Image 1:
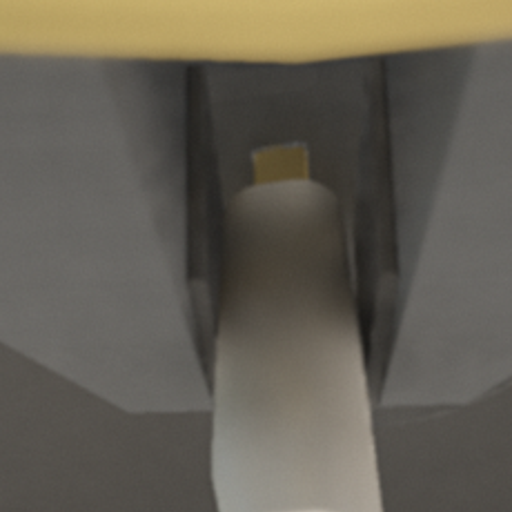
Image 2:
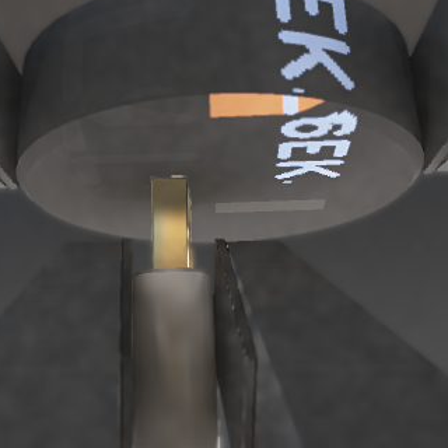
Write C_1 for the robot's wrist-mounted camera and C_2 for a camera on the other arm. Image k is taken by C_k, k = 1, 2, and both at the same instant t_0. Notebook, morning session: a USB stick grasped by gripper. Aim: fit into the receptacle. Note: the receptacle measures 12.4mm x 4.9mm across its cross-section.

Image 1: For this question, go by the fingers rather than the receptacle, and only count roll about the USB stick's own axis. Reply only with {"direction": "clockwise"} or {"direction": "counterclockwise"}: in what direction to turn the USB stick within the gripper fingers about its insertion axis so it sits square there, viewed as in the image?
{"direction": "clockwise"}
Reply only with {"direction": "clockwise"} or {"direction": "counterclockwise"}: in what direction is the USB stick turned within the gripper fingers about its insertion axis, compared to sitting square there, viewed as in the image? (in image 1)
{"direction": "counterclockwise"}
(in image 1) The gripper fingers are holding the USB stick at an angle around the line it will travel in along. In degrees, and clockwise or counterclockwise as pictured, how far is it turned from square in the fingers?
6 degrees, counterclockwise
